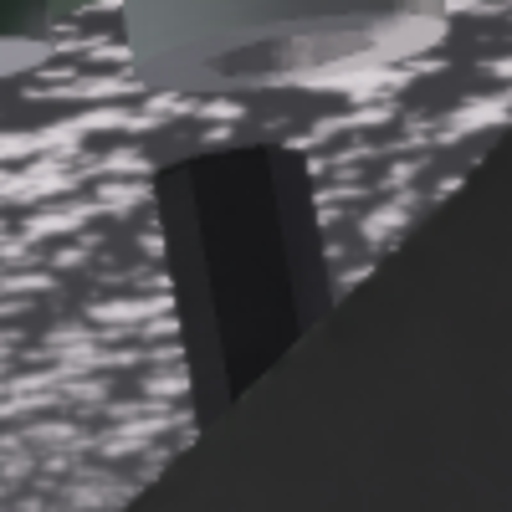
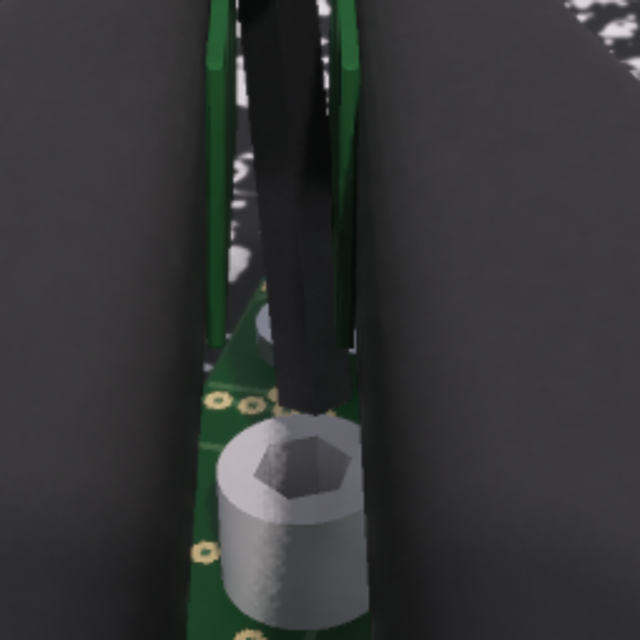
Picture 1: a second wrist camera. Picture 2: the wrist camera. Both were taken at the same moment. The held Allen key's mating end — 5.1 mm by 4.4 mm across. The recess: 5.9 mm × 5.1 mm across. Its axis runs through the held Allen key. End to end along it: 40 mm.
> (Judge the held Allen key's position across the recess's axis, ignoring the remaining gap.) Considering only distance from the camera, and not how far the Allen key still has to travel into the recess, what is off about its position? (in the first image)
It is too far from the camera
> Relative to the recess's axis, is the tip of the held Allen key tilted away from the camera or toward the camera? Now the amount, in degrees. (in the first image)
Toward, 3°
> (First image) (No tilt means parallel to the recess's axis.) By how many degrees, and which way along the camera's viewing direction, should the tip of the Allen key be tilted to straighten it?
3° away from the camera
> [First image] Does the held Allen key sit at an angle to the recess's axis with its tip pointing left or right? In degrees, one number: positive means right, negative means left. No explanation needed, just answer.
-2
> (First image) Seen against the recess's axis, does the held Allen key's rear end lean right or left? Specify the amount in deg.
Right, 2°
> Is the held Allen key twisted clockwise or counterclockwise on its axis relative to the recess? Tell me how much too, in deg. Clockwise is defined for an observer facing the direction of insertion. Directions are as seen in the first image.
Counterclockwise, 16°
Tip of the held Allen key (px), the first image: [227, 157]
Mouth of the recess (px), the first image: [290, 53]
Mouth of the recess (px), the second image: [303, 466]
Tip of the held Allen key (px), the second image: [315, 394]
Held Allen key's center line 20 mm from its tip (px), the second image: [286, 86]
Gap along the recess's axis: 2.4 mm
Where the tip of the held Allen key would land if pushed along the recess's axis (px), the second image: [317, 429]
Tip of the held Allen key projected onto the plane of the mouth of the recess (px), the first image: [216, 80]
